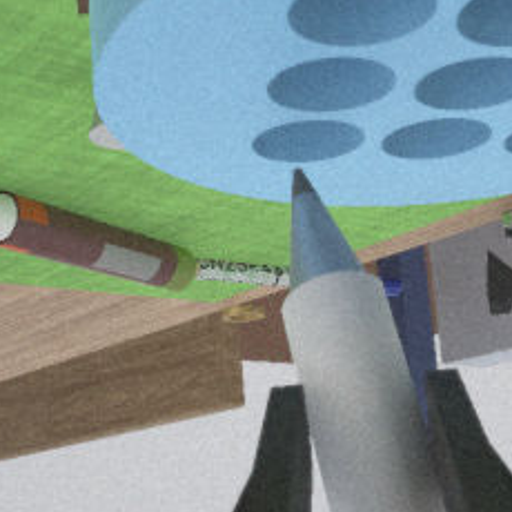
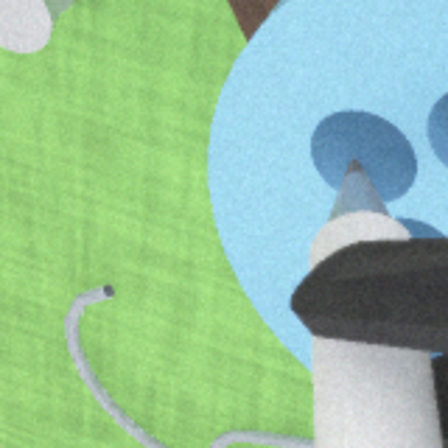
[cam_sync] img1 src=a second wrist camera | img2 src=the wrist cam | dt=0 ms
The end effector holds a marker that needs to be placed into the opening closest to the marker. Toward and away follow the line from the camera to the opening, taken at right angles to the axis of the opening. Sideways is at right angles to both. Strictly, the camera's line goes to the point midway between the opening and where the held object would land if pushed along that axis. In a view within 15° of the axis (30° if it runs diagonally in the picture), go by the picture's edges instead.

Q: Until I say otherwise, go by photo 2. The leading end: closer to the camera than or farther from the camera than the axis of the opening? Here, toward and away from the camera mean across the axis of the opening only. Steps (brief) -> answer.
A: Photo 2: leading end at (354, 162), opening at (363, 158)
Photo 1: leading end at (297, 171), opening at (308, 142)
Let g be the gap along the axis, d the offset away from photo 2's camera, and s the offset to the right in photo 2
s ≈ -0.9 mm
In photo 2 it looks 1.4 mm out along the axis: 0.64 g + 0.77 d = 1.4
In photo 1 it looks 4.6 mm out along the axis: 0.93 g + 0.3 d - 0.19 s = 4.6
Solving: g = 5.7 mm, d = -2.9 mm
So: closer
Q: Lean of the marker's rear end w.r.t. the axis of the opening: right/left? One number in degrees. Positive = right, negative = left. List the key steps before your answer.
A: Leading end at (354, 162)
50 mm back along its center line: (370, 354)
If it were straight, that would be at (243, 361)
The difference has a component of 107.1 px right
At about 7.14 px/mm, that's 107.1 / 7.14 = 15.0 mm
Its rear end leans asin(15.0 / 50) = 17° that way, so its leading end points left
So: 17
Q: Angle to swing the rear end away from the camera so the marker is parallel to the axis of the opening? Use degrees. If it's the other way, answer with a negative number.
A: 12
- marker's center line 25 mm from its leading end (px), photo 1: (330, 292)
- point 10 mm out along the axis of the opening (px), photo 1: (313, 197)
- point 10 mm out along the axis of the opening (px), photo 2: (344, 191)
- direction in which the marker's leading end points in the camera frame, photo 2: [-0.07, -0.60, 0.79]
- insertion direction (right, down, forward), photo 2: [0.29, -0.63, 0.72]
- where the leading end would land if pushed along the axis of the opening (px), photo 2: (365, 144)
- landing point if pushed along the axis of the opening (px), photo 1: (294, 139)
